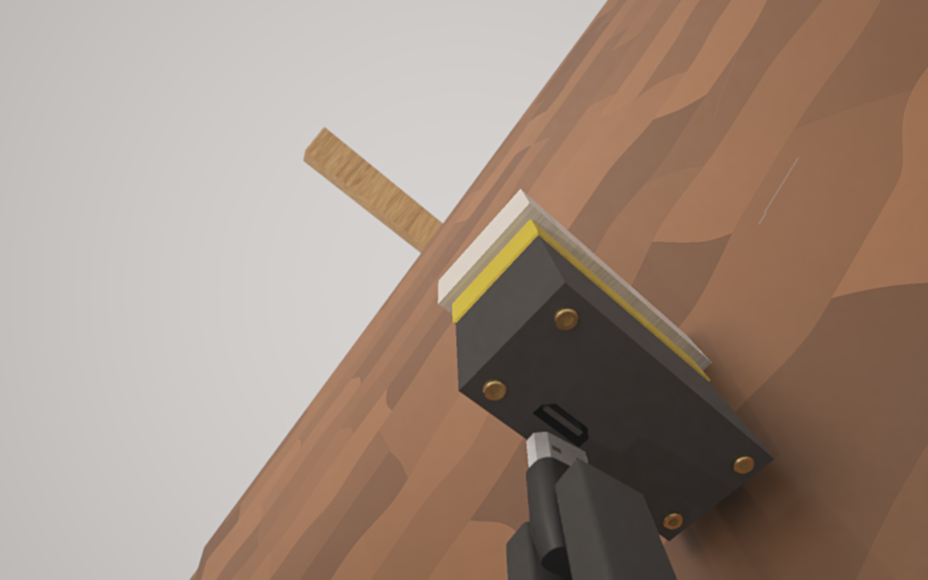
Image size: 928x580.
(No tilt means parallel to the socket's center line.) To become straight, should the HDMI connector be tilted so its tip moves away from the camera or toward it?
It should be tilted so its tip moves away from the camera.

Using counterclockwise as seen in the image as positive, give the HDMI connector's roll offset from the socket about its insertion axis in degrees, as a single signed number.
9

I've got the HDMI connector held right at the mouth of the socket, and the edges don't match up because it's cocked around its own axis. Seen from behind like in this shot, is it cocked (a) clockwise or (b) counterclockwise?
b

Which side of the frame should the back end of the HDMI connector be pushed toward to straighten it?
Right

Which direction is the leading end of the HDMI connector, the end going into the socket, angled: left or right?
right

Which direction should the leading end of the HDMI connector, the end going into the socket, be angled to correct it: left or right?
left

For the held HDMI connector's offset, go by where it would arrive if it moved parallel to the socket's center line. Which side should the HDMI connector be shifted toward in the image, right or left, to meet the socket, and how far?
Right, 2.5 mm
